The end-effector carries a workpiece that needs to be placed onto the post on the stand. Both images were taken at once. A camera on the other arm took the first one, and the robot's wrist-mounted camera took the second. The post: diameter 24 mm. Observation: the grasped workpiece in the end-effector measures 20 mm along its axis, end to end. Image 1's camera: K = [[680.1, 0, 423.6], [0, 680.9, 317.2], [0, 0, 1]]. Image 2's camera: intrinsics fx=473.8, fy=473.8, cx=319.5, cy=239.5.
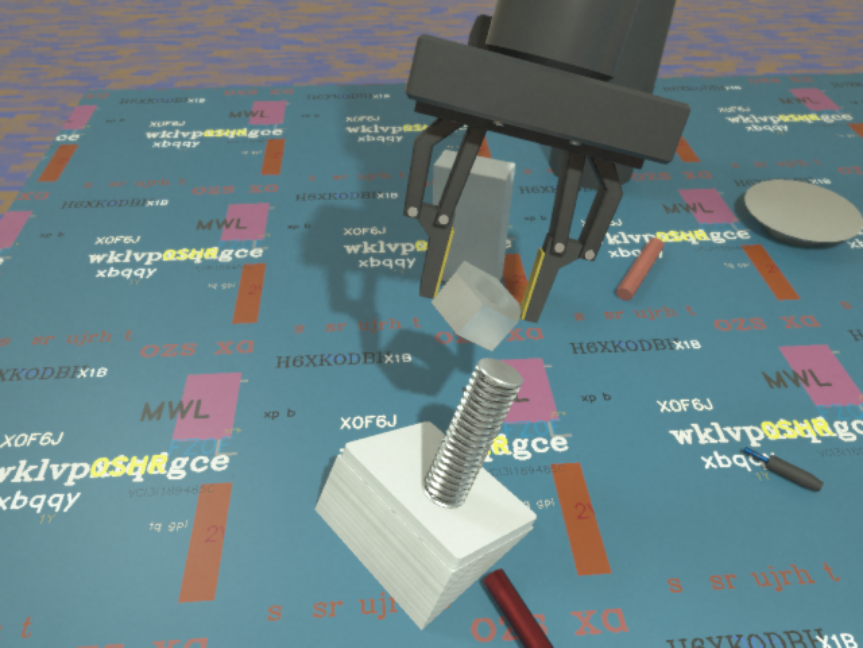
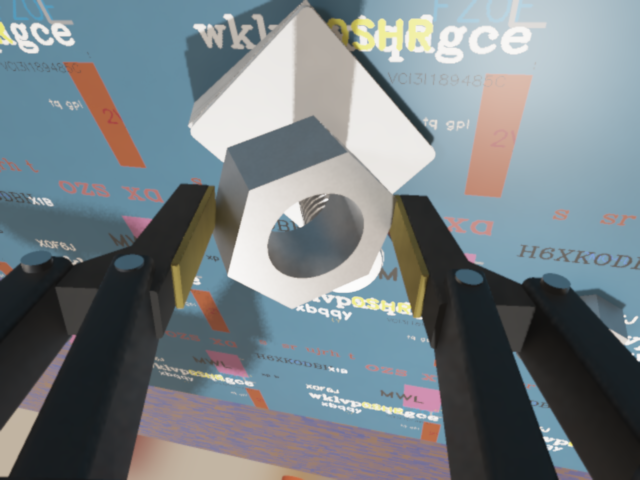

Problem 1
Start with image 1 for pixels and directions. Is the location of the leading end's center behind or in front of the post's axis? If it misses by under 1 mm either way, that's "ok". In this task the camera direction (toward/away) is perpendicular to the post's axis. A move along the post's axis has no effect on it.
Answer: behind
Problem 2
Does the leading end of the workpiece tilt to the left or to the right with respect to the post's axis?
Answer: left
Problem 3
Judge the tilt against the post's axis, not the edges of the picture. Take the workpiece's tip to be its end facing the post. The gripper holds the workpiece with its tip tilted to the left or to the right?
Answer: The tip is tilted to the left.
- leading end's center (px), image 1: (465, 319)
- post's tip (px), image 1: (501, 370)
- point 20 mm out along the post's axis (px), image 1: (517, 334)
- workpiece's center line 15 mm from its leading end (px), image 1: (483, 298)
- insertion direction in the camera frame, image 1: [-0.35, 0.86, 0.37]
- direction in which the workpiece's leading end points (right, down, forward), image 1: [-0.58, 0.71, 0.40]
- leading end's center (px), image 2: (288, 193)
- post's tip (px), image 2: (347, 265)
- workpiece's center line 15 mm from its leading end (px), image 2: (309, 225)
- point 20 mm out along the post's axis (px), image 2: (360, 306)
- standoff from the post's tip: 7 mm
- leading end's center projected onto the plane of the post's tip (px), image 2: (287, 182)
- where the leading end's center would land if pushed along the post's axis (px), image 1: (460, 332)
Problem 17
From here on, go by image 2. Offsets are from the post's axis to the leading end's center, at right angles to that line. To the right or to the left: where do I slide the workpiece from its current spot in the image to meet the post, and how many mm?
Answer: To the right, 12 mm
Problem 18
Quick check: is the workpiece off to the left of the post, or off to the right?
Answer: It's off to the left.
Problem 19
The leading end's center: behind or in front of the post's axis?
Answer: in front
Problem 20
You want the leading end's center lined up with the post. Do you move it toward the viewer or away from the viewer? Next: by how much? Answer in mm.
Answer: 33 mm away
